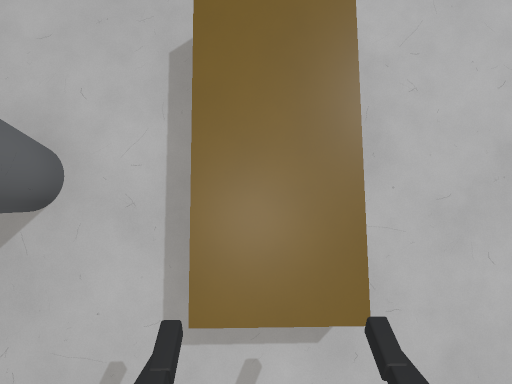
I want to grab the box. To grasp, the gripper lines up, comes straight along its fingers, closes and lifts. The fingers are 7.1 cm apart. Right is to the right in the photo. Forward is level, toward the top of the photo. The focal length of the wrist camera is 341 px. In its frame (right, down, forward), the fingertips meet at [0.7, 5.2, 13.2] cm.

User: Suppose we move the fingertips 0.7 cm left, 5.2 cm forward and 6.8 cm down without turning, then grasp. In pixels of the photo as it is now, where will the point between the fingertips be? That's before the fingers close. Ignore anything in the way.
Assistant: [253, 206]

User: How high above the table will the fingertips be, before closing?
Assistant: 1.6 cm

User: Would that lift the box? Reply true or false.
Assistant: false
